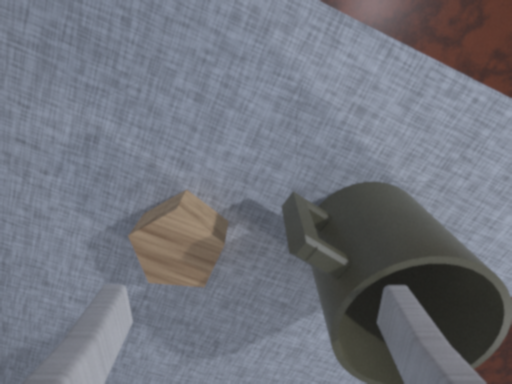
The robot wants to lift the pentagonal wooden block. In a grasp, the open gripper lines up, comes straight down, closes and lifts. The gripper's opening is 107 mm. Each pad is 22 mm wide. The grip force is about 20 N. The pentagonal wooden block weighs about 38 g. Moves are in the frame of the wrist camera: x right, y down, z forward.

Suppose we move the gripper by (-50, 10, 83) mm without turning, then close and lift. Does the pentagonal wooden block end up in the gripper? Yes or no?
Yes

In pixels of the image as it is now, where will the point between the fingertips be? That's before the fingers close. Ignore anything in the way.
(183, 276)
